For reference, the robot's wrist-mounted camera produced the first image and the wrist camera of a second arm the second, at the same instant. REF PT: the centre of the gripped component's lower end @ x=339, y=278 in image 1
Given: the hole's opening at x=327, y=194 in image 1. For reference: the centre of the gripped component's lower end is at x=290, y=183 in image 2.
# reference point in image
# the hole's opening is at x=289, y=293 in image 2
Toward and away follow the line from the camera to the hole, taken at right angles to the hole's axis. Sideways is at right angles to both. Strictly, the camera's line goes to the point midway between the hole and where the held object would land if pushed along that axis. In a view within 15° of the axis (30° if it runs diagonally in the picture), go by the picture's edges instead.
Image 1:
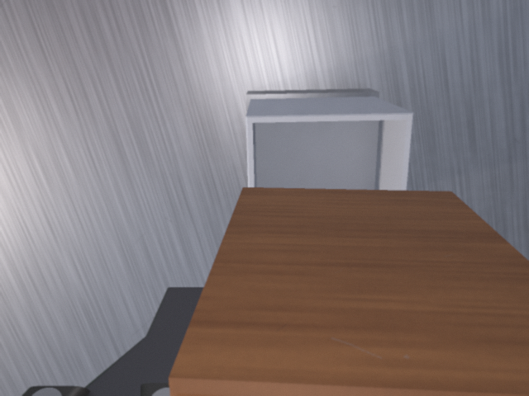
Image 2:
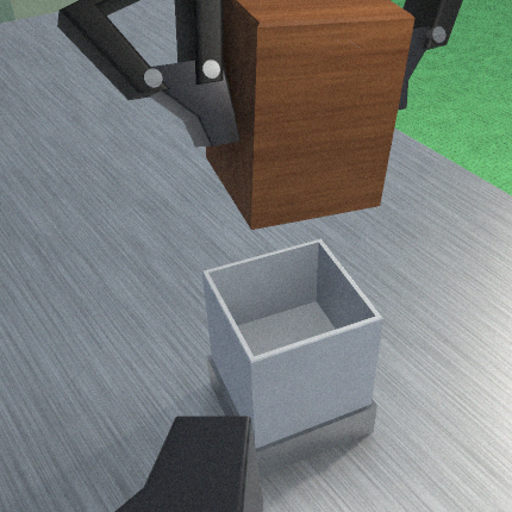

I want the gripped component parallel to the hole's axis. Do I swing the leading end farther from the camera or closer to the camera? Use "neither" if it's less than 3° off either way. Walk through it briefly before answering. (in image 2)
If it were straight, the gripped component would be seen about 57° from end-on
It's seen about 59° from end-on
Its back end leans 59 - 57 = 2° farther from the camera, so its leading end points closer to the camera
Answer: neither
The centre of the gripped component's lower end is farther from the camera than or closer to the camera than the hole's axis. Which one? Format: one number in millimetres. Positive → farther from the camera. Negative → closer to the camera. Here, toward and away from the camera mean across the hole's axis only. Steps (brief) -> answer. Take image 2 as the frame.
Image 2: leading end at x=290, y=183, hole at x=289, y=293
Image 1: leading end at x=339, y=278, hole at x=327, y=194
Let g be the gap along the axis, d the offset away from image 2's camera, and s the offset to the right in image 2
s ≈ 0.2 mm
In image 2 it looks 35.7 mm out along the axis: 0.73 g + 0.68 d = 35.7
In image 1 it looks -5.1 mm across the axis (right is positive): -0.74 d - 0.67 s = -5.1
Solving: g = 42.7 mm, d = 6.7 mm
Answer: 6.7
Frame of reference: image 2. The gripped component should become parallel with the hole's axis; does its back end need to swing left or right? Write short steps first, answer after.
Leading end at x=290, y=183
50 mm back along its center line: x=302, y=25
If it were straight, that would be at x=290, y=26
The difference has a component of 11.6 px right
At about 3.68 px/mm, that's 11.6 / 3.68 = 3.2 mm
Its back end leans asin(3.2 / 50) = 4° that way, so its leading end points left
Answer: Left
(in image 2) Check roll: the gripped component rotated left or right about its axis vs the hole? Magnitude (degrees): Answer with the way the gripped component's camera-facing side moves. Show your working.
Across its leading end, its midline runs from x=229, y=192 to x=346, y=174
Matched to the hole, that would run from x=229, y=193 to x=346, y=173
So it's rolled about 1° left
Answer: Left, 1°
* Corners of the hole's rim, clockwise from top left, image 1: x=252, y=122, x=407, y=119, x=395, y=259, x=256, y=261
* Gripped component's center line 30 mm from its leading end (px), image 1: x=357, y=370
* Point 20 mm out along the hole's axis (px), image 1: x=337, y=217
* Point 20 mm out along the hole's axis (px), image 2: x=289, y=250
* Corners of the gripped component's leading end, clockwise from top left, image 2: x=209, y=160, x=320, y=145, x=376, y=206, x=252, y=229
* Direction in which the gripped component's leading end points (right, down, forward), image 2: [-0.10, 0.76, 0.64]
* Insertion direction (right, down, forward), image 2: [-0.03, 0.74, 0.67]
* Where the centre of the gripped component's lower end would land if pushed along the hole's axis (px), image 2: x=290, y=281
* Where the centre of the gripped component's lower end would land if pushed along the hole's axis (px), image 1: x=317, y=212
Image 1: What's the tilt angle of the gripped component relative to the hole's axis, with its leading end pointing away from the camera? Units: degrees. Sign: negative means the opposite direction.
2
